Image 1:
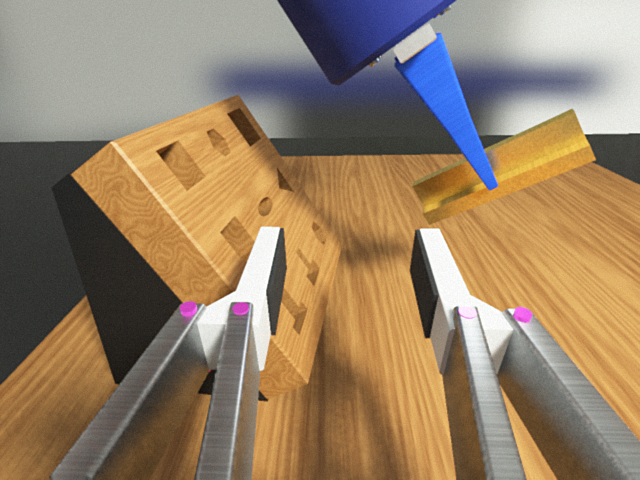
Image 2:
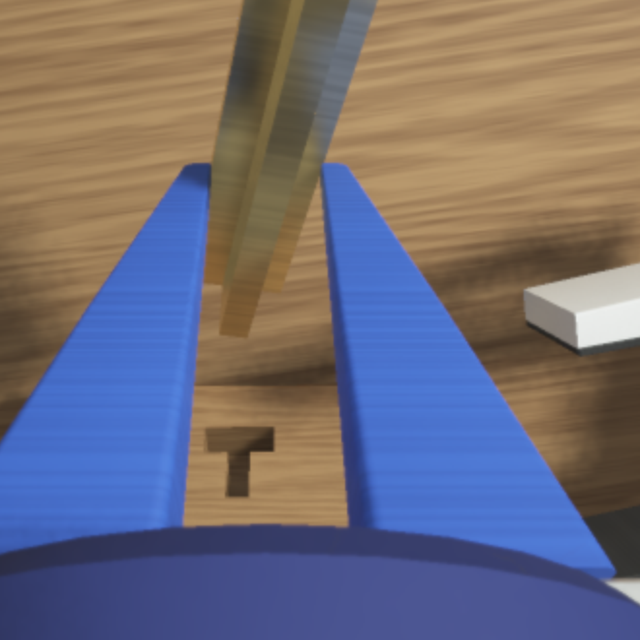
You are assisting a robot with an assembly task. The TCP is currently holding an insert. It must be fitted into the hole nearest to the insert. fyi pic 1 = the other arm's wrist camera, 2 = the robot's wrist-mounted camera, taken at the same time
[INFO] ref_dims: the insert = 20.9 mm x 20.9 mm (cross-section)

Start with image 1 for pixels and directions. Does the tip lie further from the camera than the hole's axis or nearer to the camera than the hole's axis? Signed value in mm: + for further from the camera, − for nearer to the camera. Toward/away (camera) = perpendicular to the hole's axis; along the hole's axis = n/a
-3
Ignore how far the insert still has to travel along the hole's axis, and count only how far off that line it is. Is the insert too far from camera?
No
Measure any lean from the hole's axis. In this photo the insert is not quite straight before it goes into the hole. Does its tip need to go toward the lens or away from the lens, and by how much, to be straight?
Toward the lens, 11°
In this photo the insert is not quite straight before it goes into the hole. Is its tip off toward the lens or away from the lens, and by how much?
Away from the lens, 11°
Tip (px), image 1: (422, 200)
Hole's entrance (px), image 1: (307, 264)
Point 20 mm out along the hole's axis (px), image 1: (334, 250)
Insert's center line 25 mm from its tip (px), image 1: (466, 180)
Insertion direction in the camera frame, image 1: [-0.82, 0.44, 0.36]
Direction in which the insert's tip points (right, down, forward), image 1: [-0.77, 0.34, 0.54]
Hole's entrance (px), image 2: (238, 460)
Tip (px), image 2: (234, 297)
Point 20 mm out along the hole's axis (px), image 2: (236, 425)
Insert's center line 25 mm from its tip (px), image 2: (256, 217)
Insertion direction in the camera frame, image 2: [0.01, 0.78, 0.63]
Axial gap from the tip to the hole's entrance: 79 mm
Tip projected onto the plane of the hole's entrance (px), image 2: (244, 470)
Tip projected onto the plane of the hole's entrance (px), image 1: (303, 261)
